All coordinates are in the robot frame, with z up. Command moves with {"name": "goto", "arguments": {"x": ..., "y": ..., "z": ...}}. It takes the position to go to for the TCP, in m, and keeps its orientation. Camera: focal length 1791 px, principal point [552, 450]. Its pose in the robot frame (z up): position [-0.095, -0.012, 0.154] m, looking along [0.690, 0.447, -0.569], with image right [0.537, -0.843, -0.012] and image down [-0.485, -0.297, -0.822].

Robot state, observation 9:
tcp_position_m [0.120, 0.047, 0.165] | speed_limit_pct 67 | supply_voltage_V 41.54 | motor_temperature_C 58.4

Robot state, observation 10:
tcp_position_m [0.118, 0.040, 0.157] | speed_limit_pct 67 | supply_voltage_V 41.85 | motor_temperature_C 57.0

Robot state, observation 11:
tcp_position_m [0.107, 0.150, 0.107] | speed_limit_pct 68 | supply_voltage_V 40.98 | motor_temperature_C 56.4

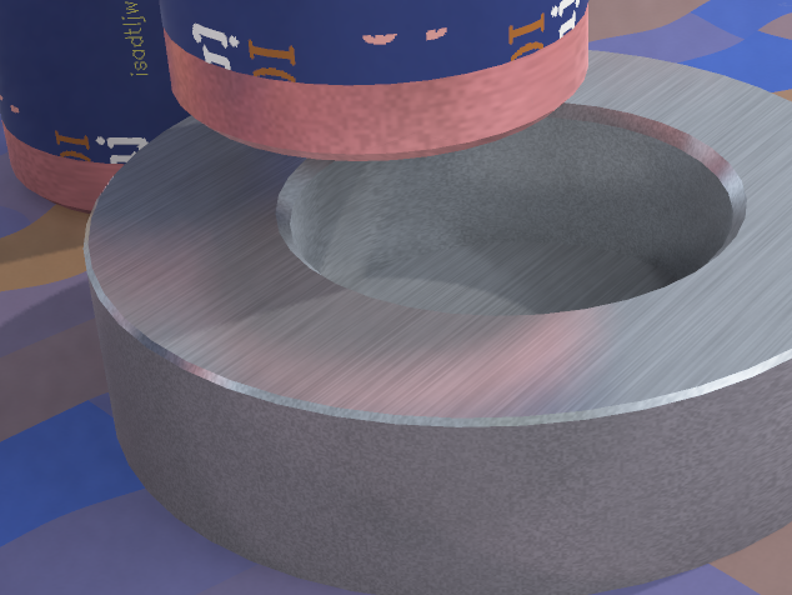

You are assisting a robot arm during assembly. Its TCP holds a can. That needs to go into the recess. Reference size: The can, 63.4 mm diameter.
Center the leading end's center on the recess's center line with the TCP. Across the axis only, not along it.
{"name": "goto", "arguments": {"x": 0.109, "y": 0.128, "z": 0.107}}

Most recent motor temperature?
56.4 C
